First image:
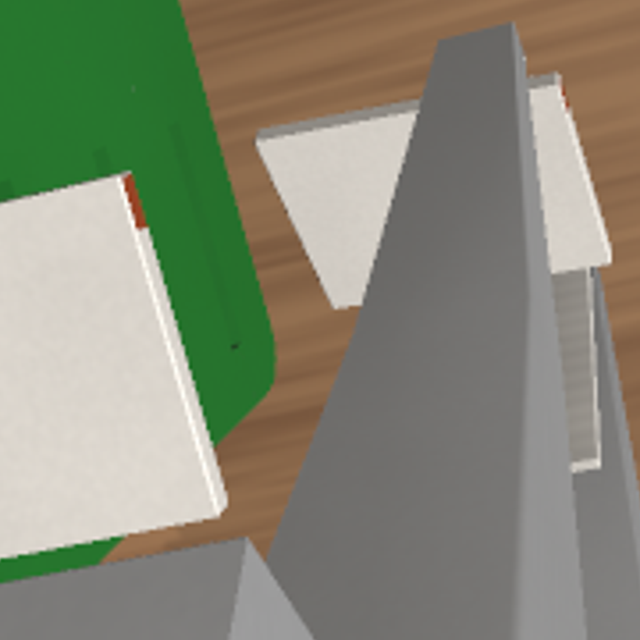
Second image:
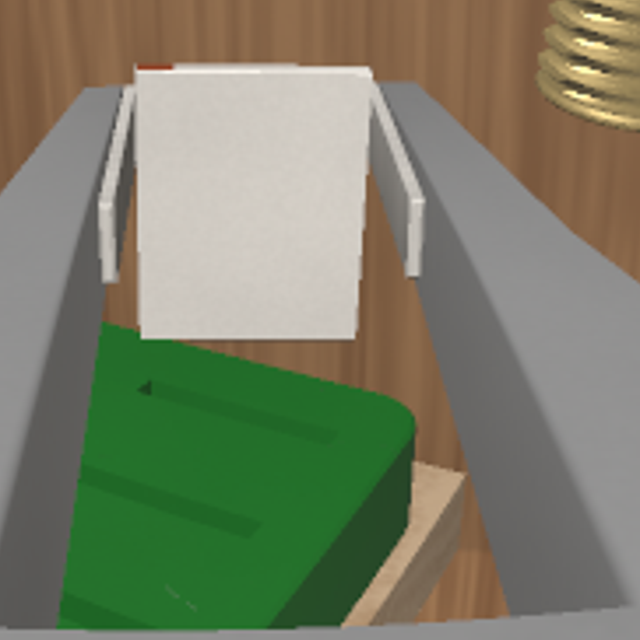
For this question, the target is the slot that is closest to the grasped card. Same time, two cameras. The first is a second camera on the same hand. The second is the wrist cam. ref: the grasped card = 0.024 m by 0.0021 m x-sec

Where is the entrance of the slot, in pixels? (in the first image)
(206, 236)

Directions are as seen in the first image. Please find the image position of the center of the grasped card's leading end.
(295, 223)

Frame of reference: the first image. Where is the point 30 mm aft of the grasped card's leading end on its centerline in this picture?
(567, 175)

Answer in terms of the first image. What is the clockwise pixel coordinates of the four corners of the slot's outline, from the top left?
(168, 125), (179, 121), (242, 342), (233, 350)

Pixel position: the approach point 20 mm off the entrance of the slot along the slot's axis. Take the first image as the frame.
(381, 195)

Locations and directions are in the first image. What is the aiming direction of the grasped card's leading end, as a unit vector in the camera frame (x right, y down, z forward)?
[-0.97, 0.17, 0.20]

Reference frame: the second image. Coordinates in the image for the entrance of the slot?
(235, 411)

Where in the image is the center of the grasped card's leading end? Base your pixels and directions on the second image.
(247, 336)

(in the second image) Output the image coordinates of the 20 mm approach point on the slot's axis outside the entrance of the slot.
(233, 256)

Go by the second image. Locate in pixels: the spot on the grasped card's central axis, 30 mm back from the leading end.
(253, 86)

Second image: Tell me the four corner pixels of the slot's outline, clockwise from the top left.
(136, 391), (150, 379), (340, 431), (328, 445)

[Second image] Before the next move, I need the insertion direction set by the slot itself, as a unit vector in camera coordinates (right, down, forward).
[0.01, 0.94, 0.33]

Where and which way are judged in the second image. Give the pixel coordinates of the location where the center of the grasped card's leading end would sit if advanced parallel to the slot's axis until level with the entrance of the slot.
(248, 408)

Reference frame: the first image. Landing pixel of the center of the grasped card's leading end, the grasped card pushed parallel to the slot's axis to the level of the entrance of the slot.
(212, 242)

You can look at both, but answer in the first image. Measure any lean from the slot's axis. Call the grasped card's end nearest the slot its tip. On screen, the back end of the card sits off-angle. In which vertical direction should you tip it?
Up

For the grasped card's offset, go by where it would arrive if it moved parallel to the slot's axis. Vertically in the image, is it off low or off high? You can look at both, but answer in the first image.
Low

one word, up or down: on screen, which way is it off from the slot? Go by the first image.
down

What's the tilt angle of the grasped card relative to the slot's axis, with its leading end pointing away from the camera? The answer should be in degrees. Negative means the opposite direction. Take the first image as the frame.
1.4

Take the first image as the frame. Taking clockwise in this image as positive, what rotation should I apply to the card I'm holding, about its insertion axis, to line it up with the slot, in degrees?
+29.3°

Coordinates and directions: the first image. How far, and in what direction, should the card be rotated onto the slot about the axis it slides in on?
29.3 degrees clockwise

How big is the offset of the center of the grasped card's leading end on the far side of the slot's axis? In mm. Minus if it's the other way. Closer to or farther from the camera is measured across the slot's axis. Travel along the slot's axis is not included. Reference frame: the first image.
1

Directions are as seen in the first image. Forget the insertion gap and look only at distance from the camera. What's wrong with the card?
Too far from the camera.
